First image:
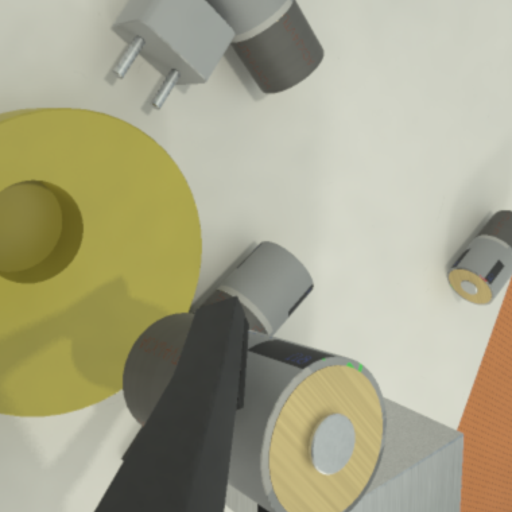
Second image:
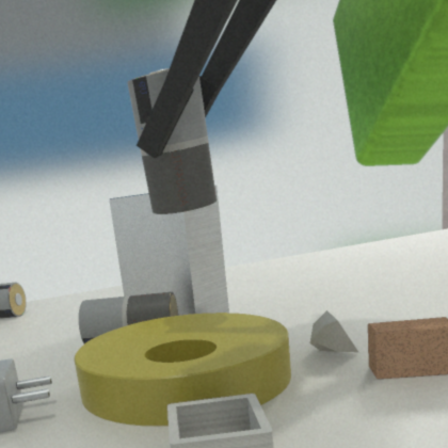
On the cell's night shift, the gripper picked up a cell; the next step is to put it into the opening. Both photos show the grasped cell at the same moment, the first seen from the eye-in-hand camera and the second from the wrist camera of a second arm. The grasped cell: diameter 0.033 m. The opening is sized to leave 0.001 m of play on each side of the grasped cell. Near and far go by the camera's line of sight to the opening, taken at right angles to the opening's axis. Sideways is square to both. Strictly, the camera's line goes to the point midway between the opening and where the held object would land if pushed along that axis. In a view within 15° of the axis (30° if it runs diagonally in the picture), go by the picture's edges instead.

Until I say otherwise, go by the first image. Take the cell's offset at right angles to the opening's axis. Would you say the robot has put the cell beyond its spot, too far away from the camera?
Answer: Yes
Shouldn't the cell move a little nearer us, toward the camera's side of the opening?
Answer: Yes
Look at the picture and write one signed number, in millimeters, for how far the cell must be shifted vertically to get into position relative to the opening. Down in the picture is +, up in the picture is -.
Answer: -15.9 mm
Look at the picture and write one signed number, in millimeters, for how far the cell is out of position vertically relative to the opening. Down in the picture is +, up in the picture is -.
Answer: +15.9 mm
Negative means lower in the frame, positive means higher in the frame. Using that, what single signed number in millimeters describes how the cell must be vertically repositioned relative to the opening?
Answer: +15.9 mm
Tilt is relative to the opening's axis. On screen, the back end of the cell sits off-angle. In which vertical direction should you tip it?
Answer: Down
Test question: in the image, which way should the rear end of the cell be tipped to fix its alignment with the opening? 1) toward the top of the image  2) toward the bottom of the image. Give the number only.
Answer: 2
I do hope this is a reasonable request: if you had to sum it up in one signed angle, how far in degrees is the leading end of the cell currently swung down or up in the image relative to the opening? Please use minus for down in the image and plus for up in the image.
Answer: -4°
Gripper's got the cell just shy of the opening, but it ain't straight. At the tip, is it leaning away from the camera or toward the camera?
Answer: Away
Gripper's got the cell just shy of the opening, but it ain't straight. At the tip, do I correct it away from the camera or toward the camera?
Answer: Toward
